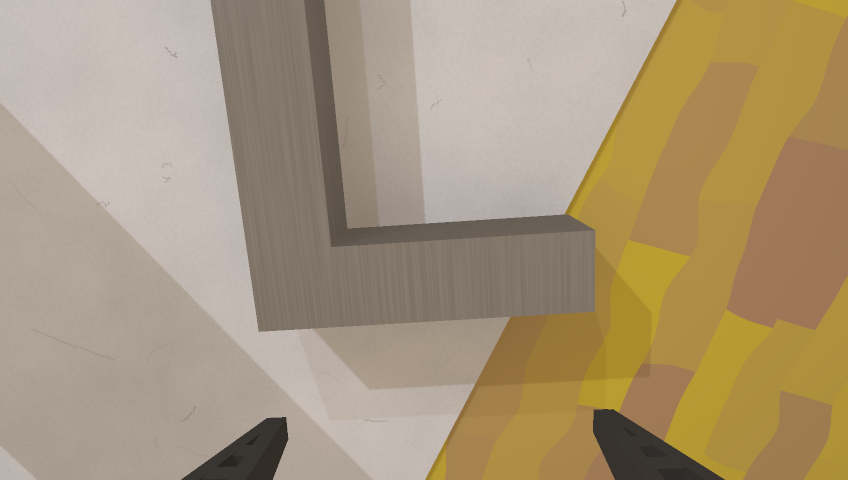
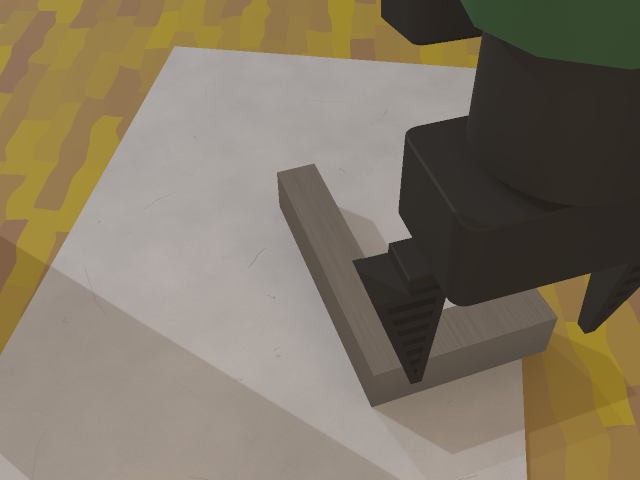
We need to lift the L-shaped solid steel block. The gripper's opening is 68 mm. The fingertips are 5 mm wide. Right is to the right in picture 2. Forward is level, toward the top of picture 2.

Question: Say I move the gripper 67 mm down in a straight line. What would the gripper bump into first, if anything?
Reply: The table
